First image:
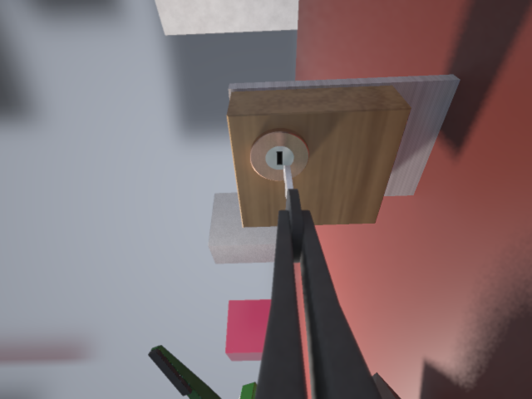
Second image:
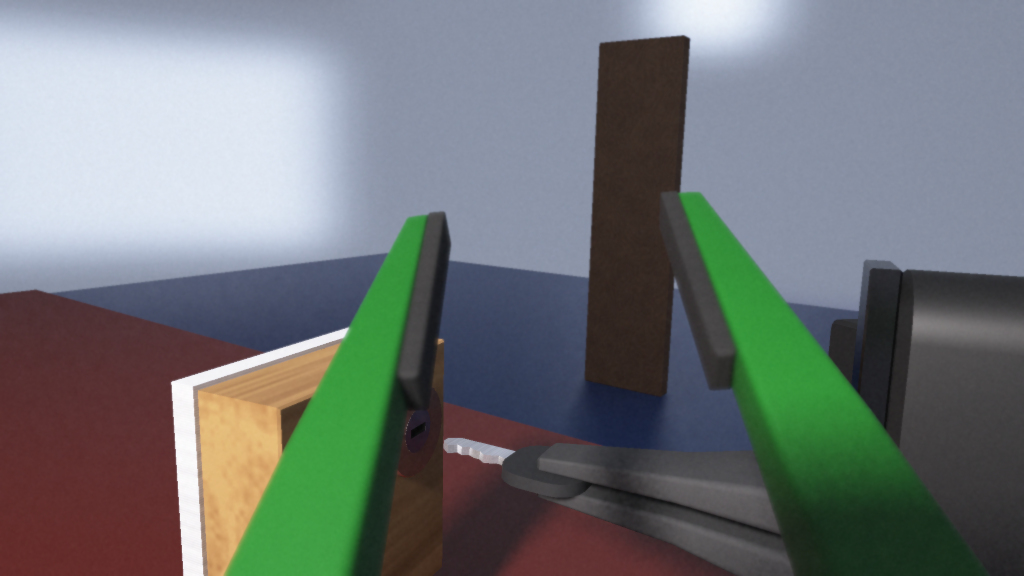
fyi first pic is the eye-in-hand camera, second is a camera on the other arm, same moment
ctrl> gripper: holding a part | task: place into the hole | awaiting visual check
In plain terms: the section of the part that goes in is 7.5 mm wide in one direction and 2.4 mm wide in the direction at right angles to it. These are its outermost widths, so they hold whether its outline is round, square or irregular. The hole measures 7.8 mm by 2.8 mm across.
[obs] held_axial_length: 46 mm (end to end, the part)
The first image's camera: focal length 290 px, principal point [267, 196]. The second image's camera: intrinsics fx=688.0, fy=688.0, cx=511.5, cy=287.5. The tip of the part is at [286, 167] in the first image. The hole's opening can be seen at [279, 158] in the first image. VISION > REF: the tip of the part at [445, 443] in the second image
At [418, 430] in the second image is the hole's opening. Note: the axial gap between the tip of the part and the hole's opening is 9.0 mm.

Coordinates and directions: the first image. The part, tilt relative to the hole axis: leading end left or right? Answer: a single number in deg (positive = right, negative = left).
-1
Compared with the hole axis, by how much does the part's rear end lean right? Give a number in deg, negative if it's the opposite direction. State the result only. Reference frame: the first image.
1
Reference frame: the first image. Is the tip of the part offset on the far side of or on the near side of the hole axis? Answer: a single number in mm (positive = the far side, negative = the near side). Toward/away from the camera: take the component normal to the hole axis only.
-1
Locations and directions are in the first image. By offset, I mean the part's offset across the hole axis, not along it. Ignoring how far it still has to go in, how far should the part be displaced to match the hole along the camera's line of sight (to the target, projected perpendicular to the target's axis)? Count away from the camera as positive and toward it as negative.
+1 mm
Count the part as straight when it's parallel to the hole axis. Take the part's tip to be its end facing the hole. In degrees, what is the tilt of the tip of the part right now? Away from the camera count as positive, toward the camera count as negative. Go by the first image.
-2°
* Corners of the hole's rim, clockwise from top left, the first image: [276, 151], [282, 151], [282, 164], [276, 165]
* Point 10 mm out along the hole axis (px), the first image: [280, 171]
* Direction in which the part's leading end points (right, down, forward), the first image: [-0.03, -0.70, 0.72]
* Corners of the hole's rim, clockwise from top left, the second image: [410, 430], [425, 421], [425, 430], [410, 439]
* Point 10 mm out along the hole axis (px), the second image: [447, 436]
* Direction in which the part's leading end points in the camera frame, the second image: [-0.89, -0.12, 0.45]
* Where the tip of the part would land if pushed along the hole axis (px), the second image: [420, 437]
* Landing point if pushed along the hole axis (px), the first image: [285, 156]
